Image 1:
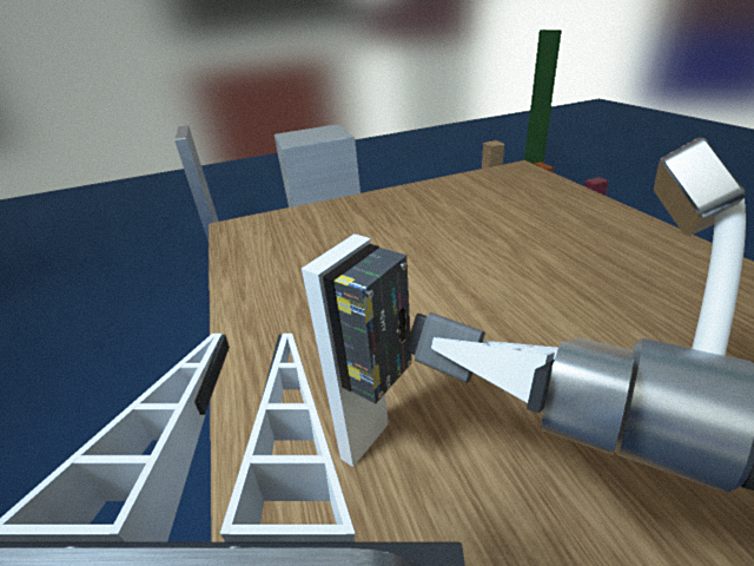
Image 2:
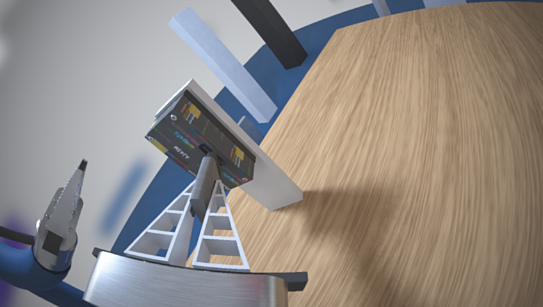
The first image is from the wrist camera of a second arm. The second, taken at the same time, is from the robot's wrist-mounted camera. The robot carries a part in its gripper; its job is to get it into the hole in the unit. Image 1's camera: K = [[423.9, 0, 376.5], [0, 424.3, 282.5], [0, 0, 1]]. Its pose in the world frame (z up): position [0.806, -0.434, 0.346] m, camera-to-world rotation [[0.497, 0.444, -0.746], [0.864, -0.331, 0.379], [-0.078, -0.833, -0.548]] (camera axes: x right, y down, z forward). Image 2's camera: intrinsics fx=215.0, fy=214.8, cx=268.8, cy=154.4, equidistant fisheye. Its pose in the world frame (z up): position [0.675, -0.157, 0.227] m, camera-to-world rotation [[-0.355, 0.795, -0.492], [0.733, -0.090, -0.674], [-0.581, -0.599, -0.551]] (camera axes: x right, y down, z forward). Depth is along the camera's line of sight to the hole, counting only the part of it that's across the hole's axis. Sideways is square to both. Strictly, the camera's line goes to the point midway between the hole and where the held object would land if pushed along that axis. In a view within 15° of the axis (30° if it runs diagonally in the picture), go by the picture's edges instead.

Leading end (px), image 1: (412, 332)
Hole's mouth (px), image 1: (402, 325)
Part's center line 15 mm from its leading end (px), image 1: (431, 339)
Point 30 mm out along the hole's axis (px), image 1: (440, 340)
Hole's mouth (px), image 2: (212, 155)
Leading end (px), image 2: (214, 163)
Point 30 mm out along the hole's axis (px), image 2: (204, 182)
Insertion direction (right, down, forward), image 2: [0.03, -0.69, 0.72]
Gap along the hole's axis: 7.6 mm
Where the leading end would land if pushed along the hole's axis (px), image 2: (216, 157)
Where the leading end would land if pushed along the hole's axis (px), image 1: (403, 328)

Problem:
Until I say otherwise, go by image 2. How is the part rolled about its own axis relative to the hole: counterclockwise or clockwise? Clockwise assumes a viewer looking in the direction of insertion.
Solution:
Clockwise
